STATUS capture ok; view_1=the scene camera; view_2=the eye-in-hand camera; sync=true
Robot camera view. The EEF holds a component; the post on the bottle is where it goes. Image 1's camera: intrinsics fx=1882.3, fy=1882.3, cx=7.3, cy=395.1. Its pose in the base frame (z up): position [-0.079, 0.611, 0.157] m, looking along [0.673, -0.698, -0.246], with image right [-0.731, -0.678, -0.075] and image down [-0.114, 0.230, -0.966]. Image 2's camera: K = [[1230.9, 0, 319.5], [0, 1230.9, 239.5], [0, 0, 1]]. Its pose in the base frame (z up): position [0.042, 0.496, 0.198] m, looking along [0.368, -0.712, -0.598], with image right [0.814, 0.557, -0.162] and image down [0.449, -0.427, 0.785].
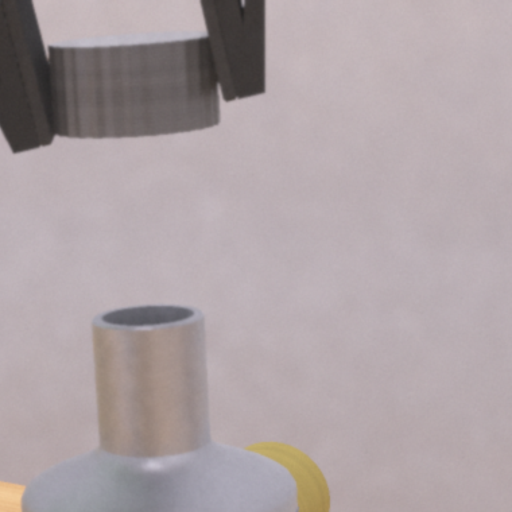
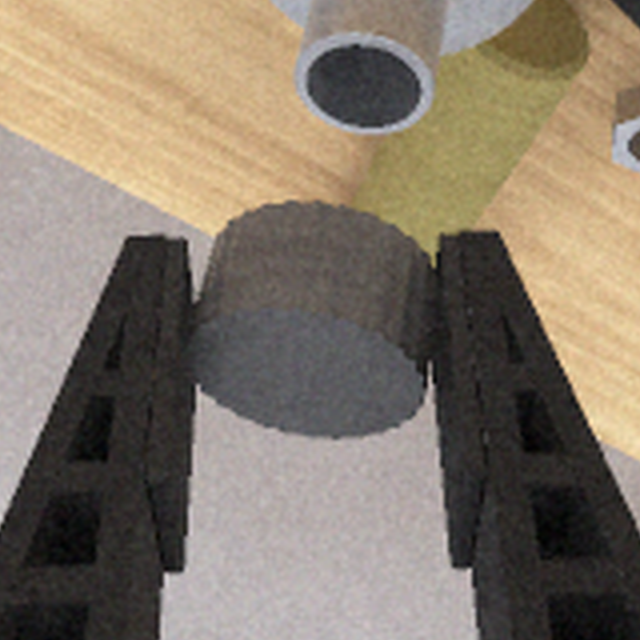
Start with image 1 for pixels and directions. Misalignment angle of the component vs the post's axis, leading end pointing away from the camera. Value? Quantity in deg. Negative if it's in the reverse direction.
0
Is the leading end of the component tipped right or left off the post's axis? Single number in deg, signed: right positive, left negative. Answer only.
0
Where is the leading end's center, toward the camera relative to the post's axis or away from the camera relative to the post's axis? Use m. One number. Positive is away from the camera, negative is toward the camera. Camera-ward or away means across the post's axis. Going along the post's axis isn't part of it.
-0.0007
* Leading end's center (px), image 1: (136, 127)
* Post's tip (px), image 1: (147, 315)
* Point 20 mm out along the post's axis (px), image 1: (139, 177)
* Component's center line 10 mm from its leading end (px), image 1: (132, 55)
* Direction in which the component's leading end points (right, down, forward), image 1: [0.07, 0.97, 0.24]
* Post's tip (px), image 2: (363, 87)
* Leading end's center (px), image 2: (324, 274)
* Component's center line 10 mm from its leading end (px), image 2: (307, 358)
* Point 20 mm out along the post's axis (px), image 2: (336, 224)
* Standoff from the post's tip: 0.0271 m
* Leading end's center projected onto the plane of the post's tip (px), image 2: (362, 83)
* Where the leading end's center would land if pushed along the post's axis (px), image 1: (147, 316)
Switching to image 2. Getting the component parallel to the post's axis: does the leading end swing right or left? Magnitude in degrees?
0°
